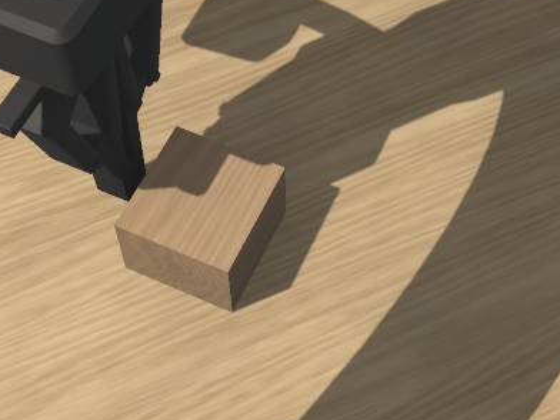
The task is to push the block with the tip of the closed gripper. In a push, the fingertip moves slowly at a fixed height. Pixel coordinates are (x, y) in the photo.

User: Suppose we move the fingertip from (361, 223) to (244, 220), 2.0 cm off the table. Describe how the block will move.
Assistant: It slides along with almost no turn.
